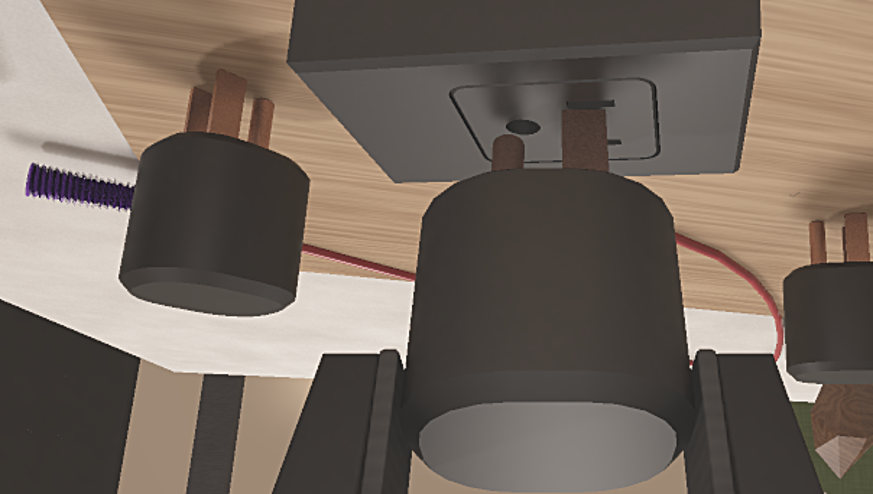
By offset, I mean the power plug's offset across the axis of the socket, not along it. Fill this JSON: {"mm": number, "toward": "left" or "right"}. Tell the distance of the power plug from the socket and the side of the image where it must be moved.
{"mm": 2.0, "toward": "right"}

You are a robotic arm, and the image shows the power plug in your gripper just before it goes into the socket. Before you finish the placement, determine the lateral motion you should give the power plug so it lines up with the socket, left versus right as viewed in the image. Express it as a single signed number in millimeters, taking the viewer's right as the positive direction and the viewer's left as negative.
+2.0 mm

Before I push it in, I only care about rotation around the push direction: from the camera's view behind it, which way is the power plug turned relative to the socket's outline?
Clockwise

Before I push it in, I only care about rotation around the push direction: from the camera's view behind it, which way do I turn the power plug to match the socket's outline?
Counterclockwise

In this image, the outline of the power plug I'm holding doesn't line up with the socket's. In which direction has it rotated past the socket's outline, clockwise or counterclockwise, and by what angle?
Clockwise, 9°.

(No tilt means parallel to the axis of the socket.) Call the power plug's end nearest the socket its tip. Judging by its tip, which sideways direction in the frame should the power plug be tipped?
Right

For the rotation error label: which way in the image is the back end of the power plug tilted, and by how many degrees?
Right, 2°

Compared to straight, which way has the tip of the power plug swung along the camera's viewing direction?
Away from the camera

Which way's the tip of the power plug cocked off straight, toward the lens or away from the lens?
Away

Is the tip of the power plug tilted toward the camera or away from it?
away
